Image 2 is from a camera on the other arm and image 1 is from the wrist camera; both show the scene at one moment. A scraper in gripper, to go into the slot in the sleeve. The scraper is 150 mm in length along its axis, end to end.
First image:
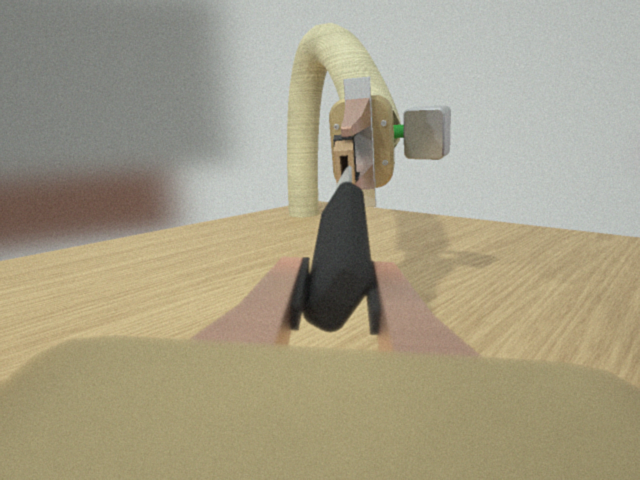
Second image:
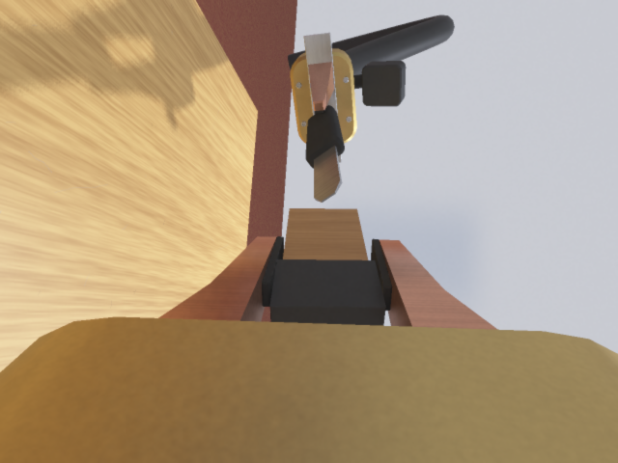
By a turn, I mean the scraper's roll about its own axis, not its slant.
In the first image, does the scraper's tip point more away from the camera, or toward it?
Away
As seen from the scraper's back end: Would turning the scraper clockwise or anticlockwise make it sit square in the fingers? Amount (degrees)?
Anticlockwise, 29°
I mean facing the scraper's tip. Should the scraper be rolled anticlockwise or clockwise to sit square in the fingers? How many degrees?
Clockwise, 29°
